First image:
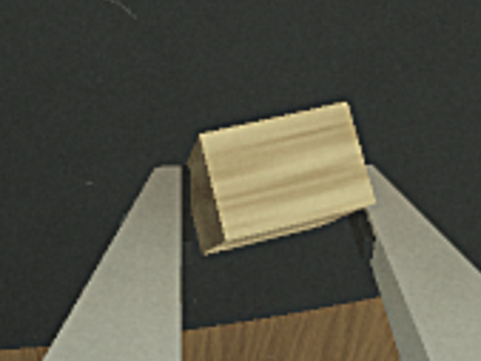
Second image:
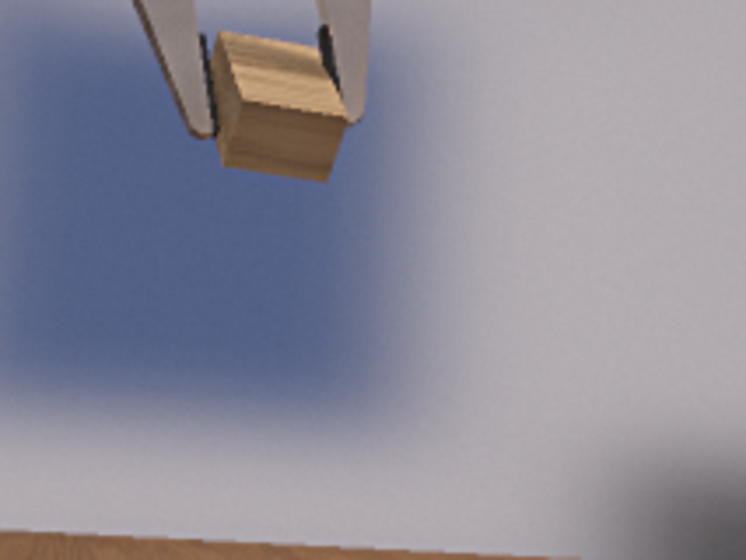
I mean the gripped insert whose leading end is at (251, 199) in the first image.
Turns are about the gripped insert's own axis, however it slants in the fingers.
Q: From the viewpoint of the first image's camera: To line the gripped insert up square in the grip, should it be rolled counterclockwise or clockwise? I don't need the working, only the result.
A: Clockwise
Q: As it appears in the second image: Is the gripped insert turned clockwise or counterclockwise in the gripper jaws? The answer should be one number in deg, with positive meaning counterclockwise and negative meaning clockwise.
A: -13.2
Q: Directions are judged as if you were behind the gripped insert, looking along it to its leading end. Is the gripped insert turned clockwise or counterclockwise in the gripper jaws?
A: Counterclockwise
